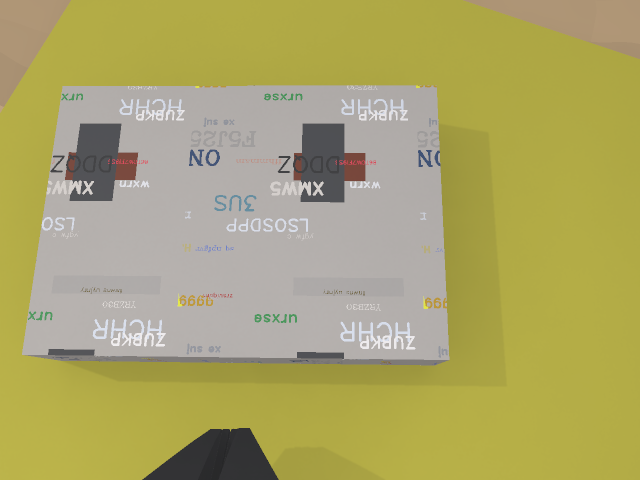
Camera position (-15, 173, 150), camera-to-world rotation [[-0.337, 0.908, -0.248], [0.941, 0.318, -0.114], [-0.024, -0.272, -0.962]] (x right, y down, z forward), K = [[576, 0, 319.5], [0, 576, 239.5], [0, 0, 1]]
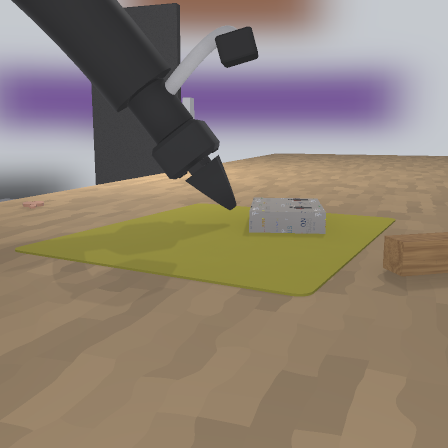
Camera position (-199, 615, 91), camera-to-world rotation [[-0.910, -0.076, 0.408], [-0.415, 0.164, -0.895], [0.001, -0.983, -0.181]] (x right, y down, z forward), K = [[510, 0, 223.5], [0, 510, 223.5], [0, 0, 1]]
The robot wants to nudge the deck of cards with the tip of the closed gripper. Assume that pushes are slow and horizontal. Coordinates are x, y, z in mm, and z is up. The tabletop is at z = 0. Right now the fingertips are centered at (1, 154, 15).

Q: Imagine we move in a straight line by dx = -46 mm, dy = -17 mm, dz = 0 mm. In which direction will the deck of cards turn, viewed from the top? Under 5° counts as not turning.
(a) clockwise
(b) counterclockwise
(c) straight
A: c

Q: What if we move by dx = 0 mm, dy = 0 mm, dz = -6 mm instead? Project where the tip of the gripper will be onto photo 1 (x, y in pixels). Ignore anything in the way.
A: (236, 439)

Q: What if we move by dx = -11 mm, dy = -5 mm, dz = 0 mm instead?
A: (228, 386)

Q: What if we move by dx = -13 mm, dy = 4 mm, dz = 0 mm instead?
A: (269, 390)
